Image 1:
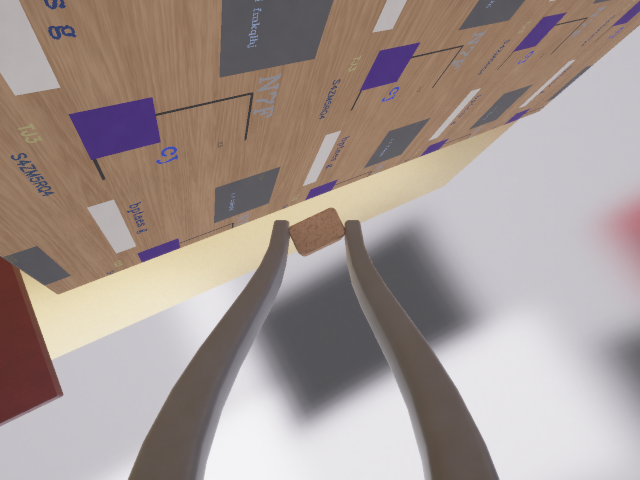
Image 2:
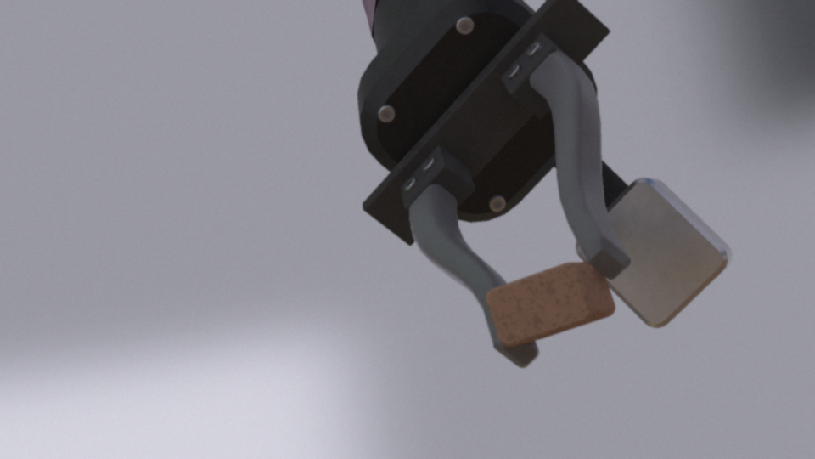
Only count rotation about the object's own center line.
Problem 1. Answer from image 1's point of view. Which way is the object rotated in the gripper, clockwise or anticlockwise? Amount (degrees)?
25 degrees anticlockwise
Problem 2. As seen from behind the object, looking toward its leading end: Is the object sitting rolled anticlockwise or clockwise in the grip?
Anticlockwise
